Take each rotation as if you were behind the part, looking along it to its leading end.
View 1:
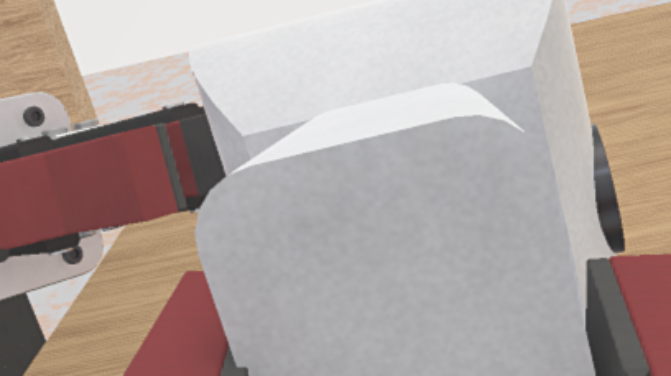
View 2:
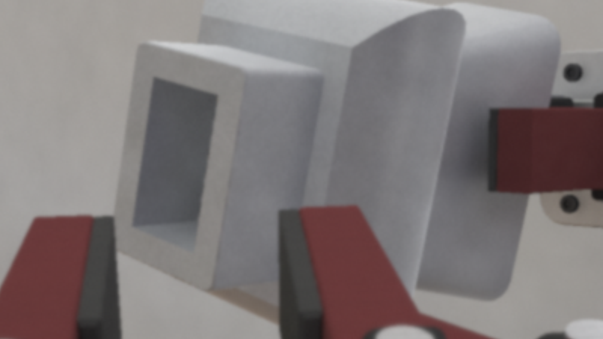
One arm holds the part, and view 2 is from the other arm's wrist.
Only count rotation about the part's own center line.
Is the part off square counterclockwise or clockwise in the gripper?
Counterclockwise
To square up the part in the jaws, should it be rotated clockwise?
Yes
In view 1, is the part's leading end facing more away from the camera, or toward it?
Away
